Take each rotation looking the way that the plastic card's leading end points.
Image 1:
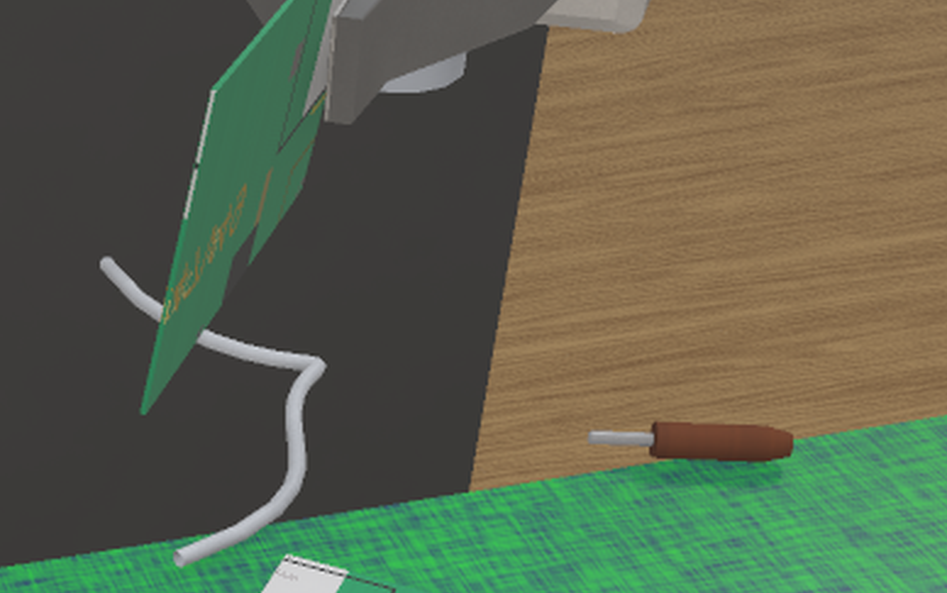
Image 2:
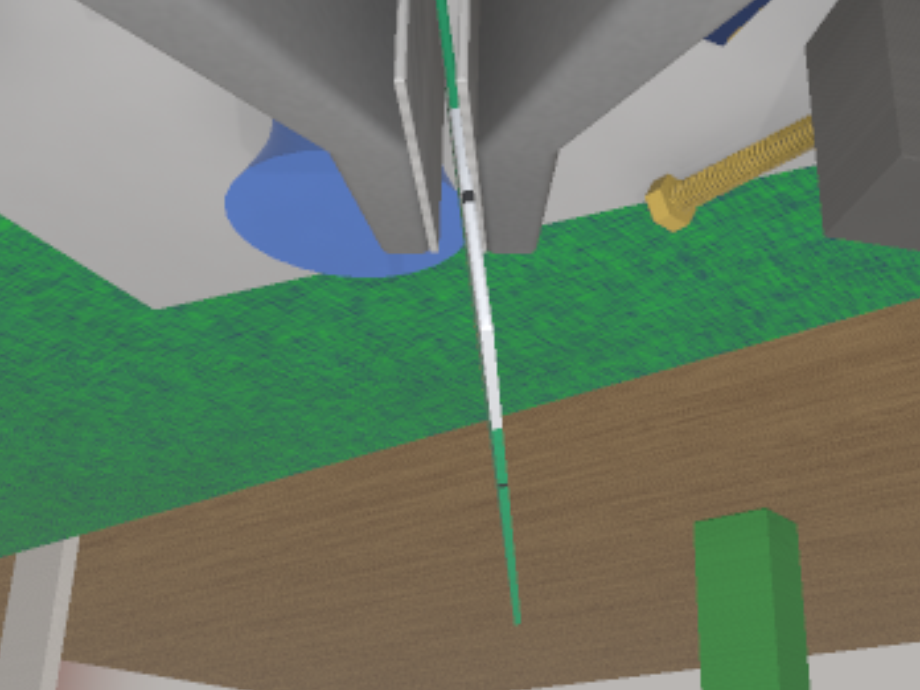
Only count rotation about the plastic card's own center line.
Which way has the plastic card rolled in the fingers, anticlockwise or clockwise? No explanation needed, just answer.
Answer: Anticlockwise

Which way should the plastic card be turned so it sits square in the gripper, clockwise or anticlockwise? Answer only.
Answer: Clockwise

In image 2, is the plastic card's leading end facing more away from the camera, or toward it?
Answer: Away
